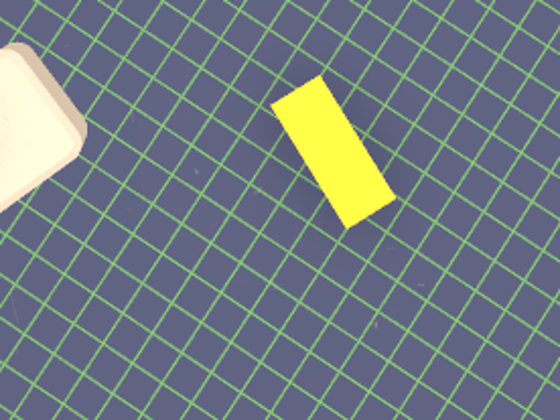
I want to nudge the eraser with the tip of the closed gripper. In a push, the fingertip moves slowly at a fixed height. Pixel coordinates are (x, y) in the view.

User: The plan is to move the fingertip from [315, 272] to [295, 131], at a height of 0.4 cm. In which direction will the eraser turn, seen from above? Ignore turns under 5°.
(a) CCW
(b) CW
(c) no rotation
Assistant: b
